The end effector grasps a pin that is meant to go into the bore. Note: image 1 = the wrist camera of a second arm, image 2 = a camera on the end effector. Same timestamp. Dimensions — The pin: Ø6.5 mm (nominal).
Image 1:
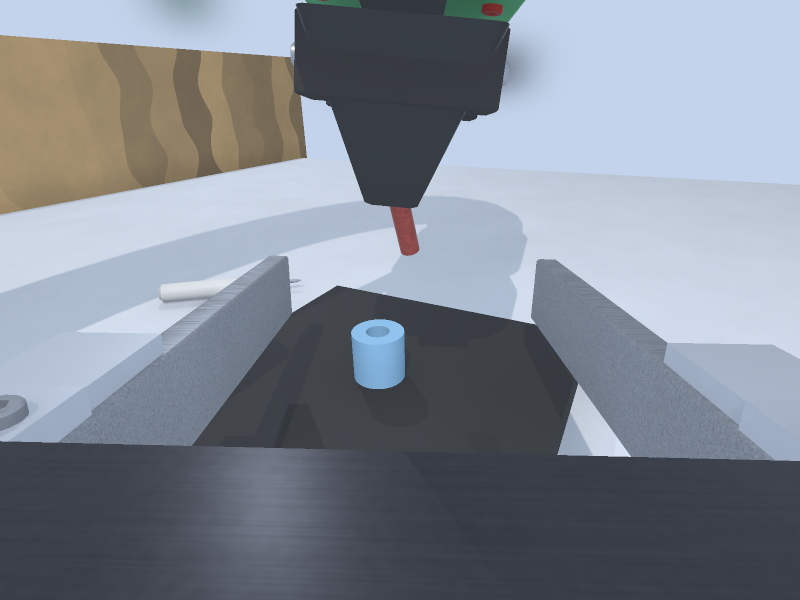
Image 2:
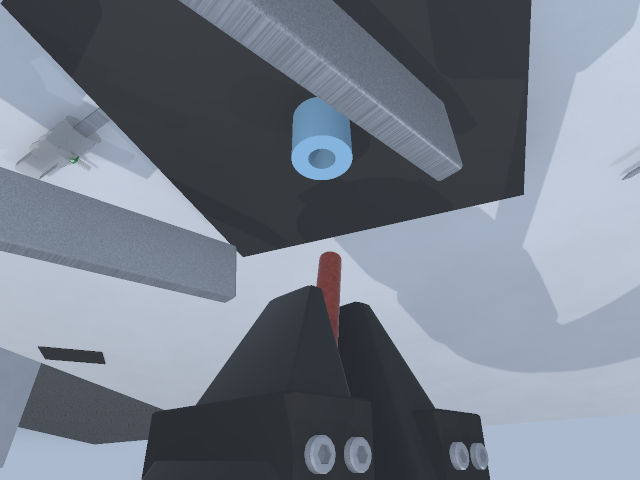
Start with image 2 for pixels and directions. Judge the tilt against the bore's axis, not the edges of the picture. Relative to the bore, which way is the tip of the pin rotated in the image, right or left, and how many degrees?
Right, 4 degrees

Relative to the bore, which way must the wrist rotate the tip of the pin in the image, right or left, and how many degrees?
Left, 4 degrees

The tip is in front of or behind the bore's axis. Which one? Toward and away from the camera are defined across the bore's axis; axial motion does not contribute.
Behind

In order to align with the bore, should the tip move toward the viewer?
Yes

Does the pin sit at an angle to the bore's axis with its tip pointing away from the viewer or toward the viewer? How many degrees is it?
18 degrees away

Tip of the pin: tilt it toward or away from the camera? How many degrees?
Toward, 18°
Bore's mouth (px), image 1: (377, 331)
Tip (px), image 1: (410, 250)
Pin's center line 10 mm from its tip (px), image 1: (404, 224)
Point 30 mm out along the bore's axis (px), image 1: (373, 244)
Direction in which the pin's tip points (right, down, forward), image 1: [0.20, 0.75, 0.63]
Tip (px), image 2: (330, 260)
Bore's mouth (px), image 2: (321, 159)
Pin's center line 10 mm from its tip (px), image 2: (328, 283)
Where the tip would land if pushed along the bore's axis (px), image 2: (328, 198)
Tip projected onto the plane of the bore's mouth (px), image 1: (410, 313)
